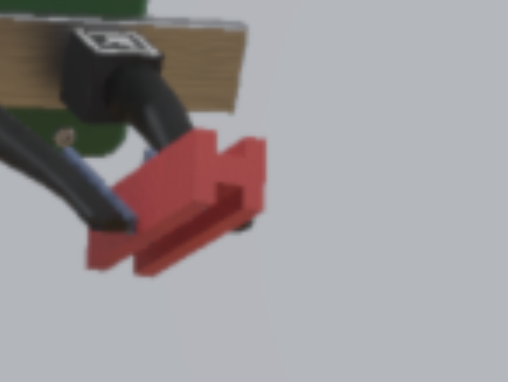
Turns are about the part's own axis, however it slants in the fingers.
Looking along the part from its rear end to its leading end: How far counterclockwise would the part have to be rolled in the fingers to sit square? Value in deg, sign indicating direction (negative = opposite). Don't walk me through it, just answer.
-8
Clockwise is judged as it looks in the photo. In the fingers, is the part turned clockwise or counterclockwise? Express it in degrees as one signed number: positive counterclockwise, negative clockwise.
-8
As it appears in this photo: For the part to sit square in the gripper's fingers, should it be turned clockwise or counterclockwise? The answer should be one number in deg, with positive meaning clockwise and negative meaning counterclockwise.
-8
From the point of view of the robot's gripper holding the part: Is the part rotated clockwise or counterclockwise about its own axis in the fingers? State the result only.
counterclockwise
